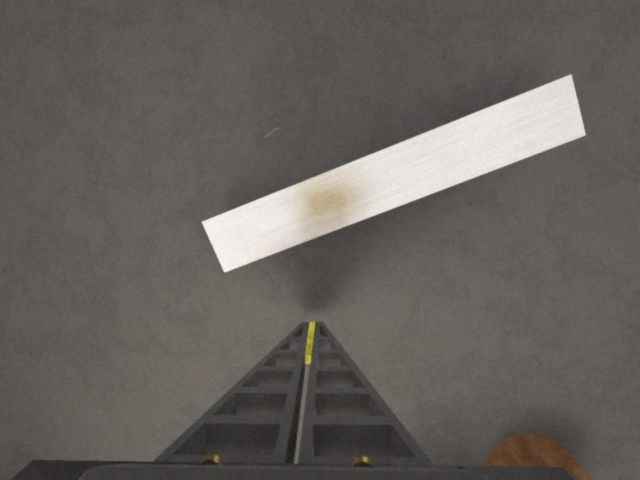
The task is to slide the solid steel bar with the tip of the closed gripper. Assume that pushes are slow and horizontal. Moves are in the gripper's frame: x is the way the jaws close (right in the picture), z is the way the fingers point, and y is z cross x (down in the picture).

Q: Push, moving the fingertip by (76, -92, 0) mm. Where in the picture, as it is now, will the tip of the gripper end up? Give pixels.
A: (448, 167)

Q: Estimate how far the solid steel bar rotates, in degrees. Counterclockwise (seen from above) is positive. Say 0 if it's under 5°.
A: 8

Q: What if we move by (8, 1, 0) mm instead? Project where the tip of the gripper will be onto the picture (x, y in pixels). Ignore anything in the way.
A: (325, 327)

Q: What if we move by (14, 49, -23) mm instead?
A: (337, 430)

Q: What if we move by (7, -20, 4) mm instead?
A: (324, 291)
